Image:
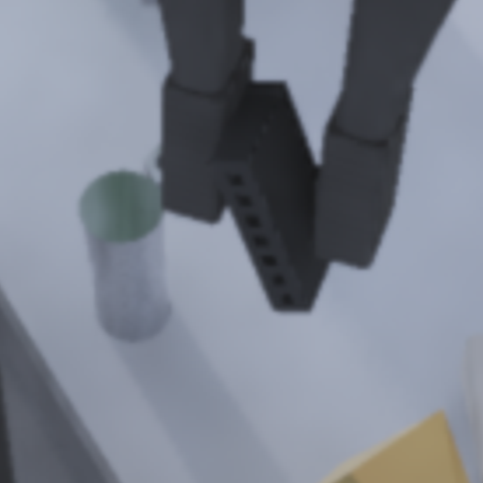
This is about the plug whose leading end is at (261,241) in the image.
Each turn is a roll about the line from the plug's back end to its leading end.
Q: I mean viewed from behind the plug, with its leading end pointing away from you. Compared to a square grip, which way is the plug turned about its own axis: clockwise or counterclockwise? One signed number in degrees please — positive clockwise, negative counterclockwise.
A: 21

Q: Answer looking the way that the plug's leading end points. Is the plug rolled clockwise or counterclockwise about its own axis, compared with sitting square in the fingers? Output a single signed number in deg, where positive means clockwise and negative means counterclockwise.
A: 21

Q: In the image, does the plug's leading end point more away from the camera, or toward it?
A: toward
